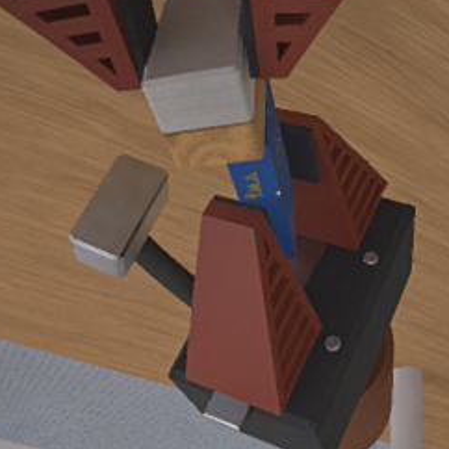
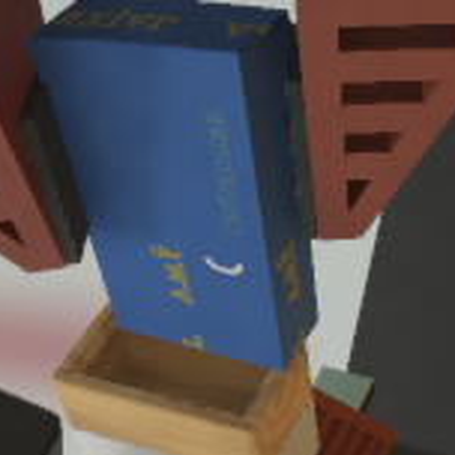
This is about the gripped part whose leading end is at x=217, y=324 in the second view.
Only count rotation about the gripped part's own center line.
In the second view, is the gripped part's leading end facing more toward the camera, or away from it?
away
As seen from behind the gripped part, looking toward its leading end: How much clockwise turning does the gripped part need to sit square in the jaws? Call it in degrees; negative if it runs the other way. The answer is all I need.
-26.1
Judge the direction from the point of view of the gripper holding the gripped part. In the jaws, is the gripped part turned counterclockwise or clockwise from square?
clockwise
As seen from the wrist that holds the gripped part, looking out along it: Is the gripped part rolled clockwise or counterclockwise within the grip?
clockwise
